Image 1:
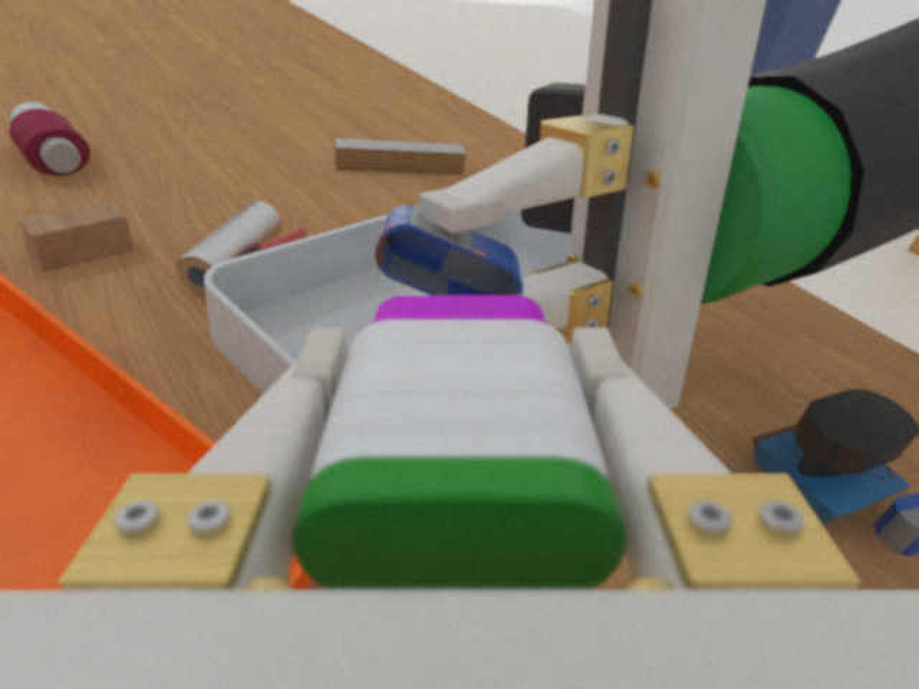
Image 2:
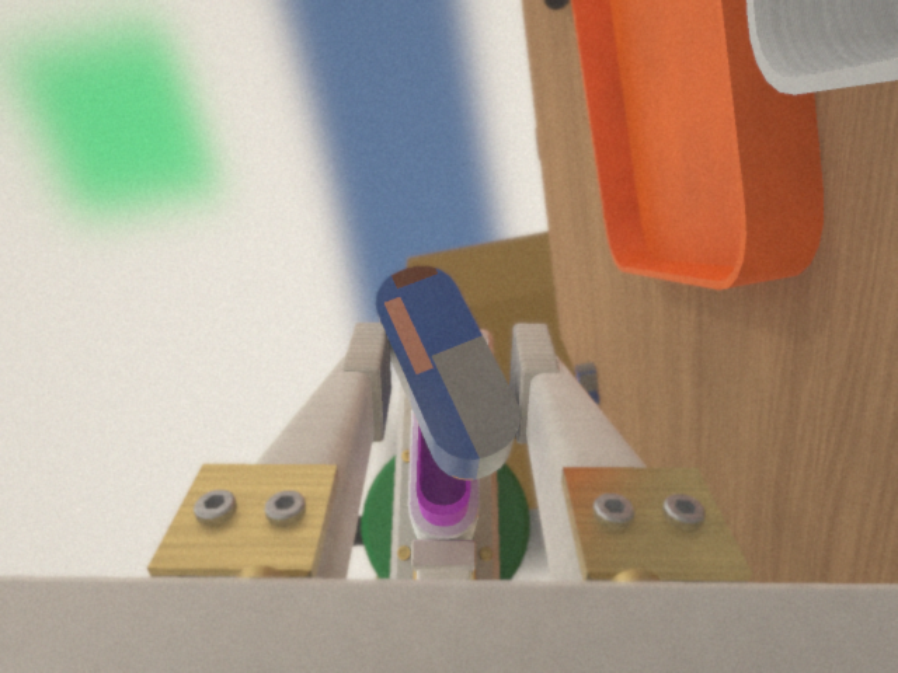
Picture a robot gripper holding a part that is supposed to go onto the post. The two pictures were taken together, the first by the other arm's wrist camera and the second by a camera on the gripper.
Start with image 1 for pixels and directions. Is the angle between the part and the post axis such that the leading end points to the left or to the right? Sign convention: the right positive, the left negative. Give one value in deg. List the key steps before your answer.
Leading end at [450, 273]
10 mm back along its center line: [450, 258]
If it were straight, that would be at [450, 258]
The difference has a component of 0.2 px to the right
At about 3.76 px/mm, that's 0.2 / 3.76 = 0.1 mm
Its back end leans asin(0.1 / 10) = 1° that way, so its leading end points to the left
So: -1
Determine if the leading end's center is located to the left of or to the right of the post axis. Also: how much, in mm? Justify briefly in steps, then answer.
Leading end at [450, 273], post at [459, 322]
Gap along the axis ≈ 26.9 mm
Pushed straight on, it lands at [448, 323]
Its miss has a component of 11.1 px to the left
Scale that way ≈ 4.68 px/mm
Offset = 11.1 / 4.68 = 2.4 mm
So: Left, 2.4 mm
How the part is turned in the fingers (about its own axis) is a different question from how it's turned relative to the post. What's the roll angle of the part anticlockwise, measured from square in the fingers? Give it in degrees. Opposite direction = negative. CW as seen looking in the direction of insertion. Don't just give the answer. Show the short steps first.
Across its leading end, its midline runs from [377, 242] to [519, 302]
Square in the fingers, that would run from [372, 273] to [527, 273]
So it's rolled about 24° anticlockwise
So: 24
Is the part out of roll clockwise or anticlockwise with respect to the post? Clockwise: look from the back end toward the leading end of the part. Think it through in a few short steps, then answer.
Across its leading end, its midline runs from [377, 242] to [519, 302]
Matched to the post, that would run from [372, 273] to [527, 273]
So it's rolled about 24° anticlockwise
So: Anticlockwise
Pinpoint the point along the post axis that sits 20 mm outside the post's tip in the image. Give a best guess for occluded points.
[459, 283]
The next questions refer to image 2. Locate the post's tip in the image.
[444, 437]
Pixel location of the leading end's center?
[444, 386]
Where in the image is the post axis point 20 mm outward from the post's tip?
[443, 409]
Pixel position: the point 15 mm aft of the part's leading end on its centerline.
[444, 355]
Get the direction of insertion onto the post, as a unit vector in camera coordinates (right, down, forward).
[0.00, 0.44, 0.90]
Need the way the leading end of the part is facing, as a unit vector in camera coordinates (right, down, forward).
[0.00, 0.44, 0.90]
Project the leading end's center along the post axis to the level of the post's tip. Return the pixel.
[445, 427]
